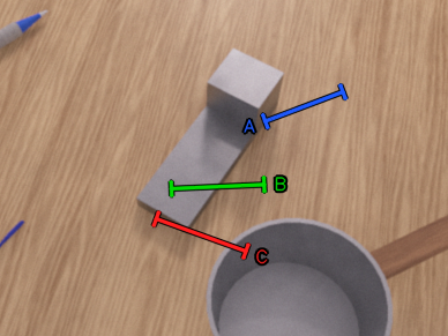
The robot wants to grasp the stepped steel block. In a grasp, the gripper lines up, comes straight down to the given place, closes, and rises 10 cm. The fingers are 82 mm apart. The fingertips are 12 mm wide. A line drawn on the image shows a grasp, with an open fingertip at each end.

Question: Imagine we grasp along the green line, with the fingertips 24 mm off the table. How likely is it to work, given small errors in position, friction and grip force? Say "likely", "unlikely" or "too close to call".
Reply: unlikely
